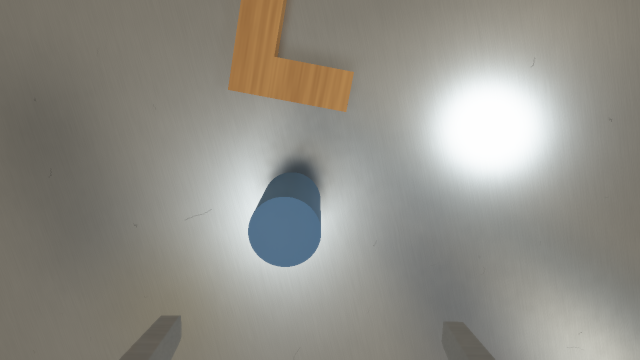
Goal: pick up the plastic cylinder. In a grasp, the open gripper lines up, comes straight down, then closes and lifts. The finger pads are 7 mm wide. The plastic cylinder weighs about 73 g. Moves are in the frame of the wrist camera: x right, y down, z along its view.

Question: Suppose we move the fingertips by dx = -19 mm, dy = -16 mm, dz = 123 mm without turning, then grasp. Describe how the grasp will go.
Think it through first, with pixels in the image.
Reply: Open fingertips: [215, 221] and [344, 224]
Their height above the table: 68 mm
Way in: clear.
The fingers overlap it by 3 mm from their tips.
Width at the pads: 37 mm
Once gripped, the pads press on it head-on.
Weight: about 73 g
Center of mass: [288, 214], 4 mm horizontally from the middle of where it's gripped
The pads can hold that.
Answer: It's held firmly, and lifts cleanly.

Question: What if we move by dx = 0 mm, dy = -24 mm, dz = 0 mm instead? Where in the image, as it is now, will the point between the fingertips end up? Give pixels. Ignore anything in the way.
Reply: [312, 236]

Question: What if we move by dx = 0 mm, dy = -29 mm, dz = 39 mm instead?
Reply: [314, 207]
